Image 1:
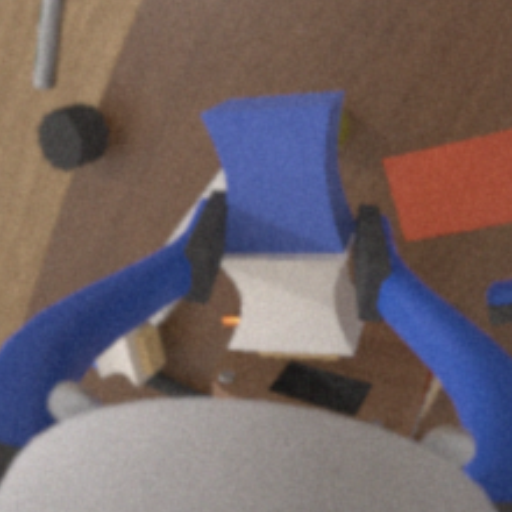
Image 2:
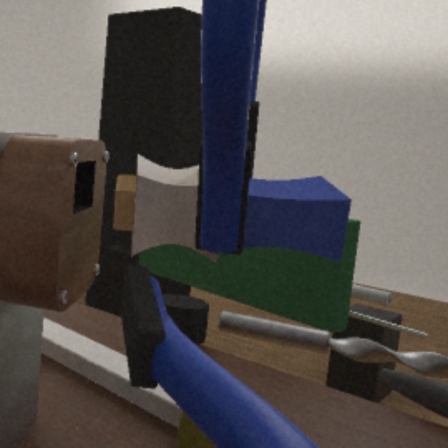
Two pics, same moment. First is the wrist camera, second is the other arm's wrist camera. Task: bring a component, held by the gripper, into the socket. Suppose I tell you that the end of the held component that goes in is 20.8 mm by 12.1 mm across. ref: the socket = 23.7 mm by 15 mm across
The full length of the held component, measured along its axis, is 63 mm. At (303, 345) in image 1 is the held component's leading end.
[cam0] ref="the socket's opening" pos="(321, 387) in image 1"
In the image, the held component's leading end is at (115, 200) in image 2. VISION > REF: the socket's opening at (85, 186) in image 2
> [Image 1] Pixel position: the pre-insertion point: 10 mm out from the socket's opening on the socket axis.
(324, 356)
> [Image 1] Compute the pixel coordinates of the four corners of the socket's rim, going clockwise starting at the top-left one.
(290, 359), (374, 383), (355, 418), (266, 390)
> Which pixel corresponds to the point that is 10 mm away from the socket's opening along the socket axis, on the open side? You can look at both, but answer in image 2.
(117, 189)
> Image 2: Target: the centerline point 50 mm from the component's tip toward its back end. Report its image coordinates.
(283, 212)
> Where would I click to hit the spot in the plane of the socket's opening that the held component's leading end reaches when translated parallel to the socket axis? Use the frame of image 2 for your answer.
(89, 198)
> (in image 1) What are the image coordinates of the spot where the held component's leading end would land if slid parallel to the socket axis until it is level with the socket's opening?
(301, 370)
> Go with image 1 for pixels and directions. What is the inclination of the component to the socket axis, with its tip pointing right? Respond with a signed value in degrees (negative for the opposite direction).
10
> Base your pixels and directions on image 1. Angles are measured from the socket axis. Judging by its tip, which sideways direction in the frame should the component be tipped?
Left
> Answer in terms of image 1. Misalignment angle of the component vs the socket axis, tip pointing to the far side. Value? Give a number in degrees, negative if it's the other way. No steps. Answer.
-3
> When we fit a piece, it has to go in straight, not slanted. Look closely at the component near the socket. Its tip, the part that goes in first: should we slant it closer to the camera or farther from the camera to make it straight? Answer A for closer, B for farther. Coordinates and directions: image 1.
B
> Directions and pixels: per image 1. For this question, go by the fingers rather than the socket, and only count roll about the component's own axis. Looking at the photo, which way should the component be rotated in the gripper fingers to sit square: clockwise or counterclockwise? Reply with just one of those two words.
counterclockwise
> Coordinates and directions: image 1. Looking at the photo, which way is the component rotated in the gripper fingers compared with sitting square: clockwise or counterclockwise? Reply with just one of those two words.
clockwise
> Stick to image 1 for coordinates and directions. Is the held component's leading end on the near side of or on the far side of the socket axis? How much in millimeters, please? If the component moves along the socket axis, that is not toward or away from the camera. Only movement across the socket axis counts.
Far side, 6.4 mm
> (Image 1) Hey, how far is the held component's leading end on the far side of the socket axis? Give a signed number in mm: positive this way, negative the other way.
6.4
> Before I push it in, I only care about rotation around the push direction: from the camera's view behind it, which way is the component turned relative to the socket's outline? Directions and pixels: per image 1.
Counterclockwise
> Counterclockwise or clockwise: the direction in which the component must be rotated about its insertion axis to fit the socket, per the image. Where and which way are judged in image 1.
clockwise
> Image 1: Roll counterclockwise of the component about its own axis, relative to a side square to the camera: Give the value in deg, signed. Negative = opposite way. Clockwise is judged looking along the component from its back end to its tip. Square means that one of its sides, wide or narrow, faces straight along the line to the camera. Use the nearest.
-17
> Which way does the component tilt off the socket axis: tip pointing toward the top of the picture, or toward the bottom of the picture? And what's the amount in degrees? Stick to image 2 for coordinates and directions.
Down, 2 deg
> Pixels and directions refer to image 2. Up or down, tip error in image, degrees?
Down 2°
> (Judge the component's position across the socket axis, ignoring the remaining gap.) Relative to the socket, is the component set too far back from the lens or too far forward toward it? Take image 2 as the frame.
Too far back from the lens, 7.7 mm.
